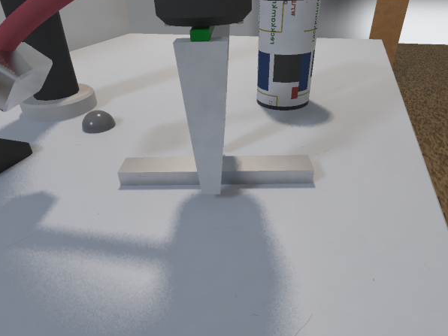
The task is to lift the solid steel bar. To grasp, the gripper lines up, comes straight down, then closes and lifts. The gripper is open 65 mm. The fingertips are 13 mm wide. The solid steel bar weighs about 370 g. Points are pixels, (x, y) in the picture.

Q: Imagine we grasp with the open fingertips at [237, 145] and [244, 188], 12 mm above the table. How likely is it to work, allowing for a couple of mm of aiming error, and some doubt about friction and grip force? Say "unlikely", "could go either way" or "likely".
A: could go either way
